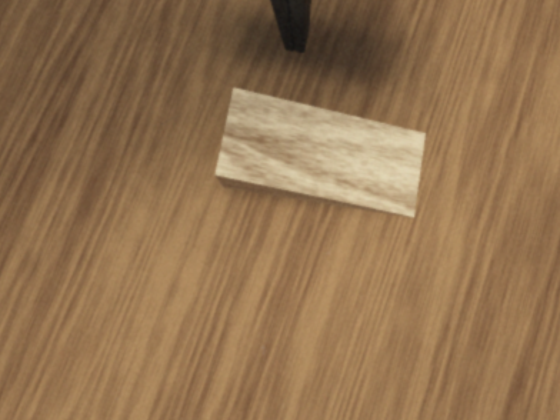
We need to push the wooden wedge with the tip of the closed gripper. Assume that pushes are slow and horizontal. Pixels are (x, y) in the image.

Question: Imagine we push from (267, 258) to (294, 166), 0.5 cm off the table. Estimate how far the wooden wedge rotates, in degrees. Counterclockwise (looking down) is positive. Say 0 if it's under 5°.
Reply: 0
